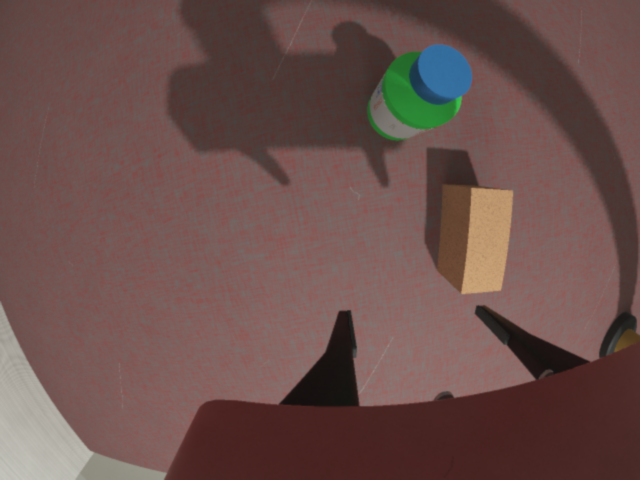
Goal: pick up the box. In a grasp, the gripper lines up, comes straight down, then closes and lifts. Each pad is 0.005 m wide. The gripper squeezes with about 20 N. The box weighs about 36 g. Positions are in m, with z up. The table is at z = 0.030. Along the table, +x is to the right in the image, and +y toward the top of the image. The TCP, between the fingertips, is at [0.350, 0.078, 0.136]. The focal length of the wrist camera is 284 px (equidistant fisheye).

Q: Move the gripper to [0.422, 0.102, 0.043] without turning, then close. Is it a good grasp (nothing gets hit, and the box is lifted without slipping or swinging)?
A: Yes.

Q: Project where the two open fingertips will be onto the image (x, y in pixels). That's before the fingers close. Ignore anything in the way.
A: [431, 228] and [499, 230]

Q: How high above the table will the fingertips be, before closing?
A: 0.013 m

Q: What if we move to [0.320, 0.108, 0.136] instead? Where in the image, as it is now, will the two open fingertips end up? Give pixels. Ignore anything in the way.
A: [286, 253] and [431, 254]

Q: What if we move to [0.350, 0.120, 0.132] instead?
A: [353, 226] and [484, 229]

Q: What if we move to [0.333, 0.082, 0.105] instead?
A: [317, 282] and [429, 282]

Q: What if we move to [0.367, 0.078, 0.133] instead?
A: [385, 310] and [498, 304]
